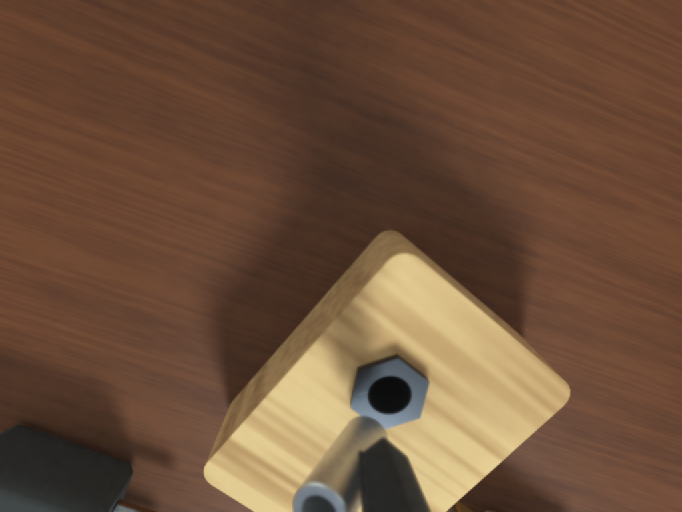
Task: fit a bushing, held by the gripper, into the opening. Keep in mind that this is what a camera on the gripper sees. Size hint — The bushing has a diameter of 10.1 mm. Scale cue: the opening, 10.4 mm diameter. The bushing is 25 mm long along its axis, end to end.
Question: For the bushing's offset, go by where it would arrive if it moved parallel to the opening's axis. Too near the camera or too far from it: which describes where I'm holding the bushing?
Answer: Too far from it.
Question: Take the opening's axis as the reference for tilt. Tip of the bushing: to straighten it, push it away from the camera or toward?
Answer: Toward
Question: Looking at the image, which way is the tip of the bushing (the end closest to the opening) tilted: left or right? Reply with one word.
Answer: right
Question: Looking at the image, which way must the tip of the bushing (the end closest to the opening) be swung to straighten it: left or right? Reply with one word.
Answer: left
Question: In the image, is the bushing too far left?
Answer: Yes
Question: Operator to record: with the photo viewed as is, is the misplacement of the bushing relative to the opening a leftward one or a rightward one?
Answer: Leftward
